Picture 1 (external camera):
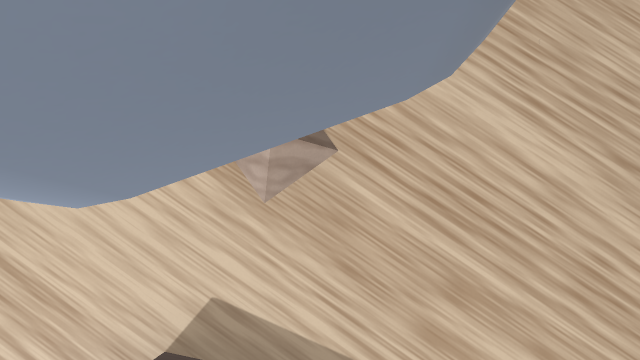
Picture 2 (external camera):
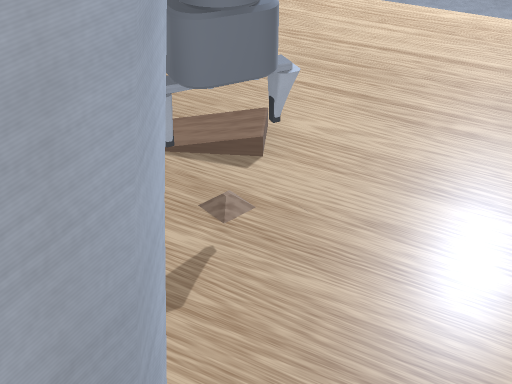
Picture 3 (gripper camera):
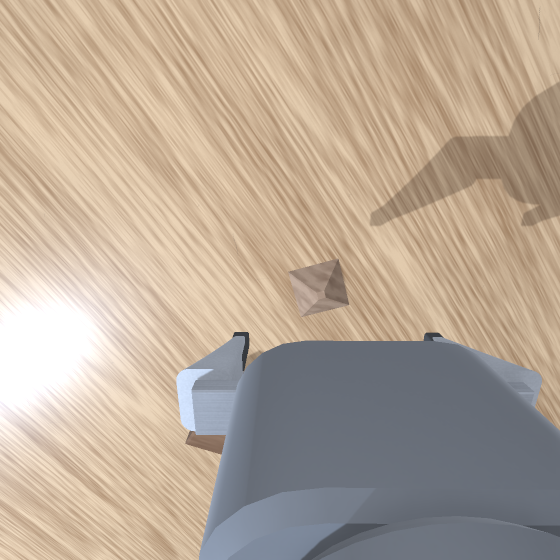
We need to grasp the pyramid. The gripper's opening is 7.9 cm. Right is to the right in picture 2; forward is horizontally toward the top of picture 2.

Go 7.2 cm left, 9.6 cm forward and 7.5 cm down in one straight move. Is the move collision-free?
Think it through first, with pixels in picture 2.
Path of the gripper's tip: (223, 132) to (153, 153)
Height above the table: 6.7 cm to -0.8 cm
After 10.3 cm, a finger hits the wedge at (218, 138).
Answer: No
